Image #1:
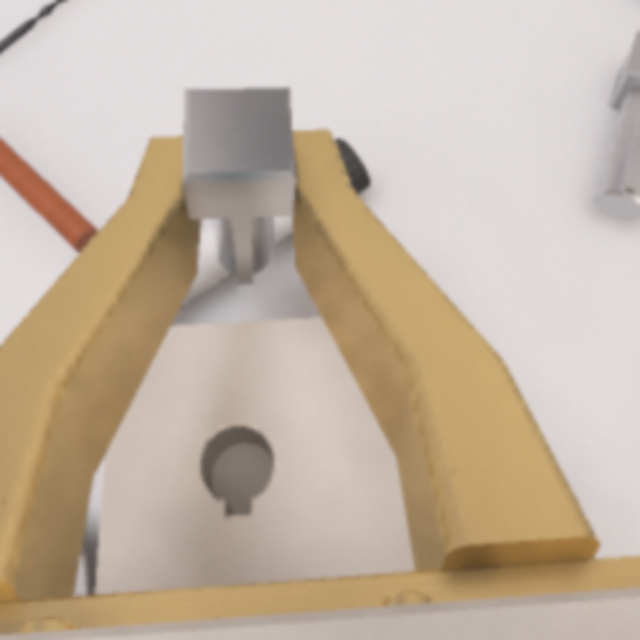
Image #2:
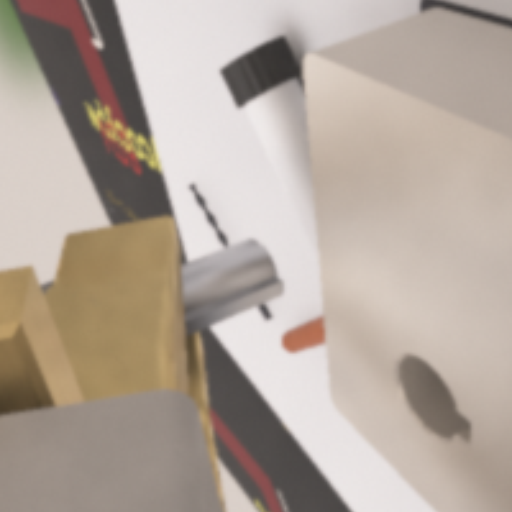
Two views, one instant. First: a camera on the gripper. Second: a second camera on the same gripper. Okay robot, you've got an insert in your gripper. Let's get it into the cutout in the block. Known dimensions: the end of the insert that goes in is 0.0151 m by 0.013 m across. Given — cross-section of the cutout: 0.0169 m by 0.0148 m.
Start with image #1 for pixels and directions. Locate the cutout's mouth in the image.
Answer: [237, 463]
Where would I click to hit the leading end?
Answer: [244, 250]
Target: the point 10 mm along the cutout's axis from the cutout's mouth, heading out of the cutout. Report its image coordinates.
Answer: [233, 455]
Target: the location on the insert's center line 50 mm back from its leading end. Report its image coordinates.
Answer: [238, 131]
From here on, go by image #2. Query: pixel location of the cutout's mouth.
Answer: [426, 398]
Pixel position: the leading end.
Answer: [263, 266]
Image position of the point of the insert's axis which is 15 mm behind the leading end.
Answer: [198, 293]
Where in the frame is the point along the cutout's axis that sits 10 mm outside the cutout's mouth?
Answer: [375, 425]
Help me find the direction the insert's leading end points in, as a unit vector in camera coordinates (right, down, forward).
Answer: [0.88, -0.37, 0.30]
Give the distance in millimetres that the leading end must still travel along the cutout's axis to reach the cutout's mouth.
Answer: 3.6 mm
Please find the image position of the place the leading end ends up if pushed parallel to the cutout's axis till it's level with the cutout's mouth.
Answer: [278, 259]
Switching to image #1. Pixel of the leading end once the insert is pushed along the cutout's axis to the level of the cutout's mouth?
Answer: [245, 256]
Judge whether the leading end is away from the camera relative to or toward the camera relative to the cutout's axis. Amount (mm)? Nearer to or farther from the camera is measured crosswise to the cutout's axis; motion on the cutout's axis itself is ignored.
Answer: away, 43.2 mm
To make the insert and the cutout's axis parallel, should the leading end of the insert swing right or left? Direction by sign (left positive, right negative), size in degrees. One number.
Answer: -2
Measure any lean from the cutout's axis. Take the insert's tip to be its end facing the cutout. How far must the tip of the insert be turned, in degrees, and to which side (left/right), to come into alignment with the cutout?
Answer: 2 degrees, right
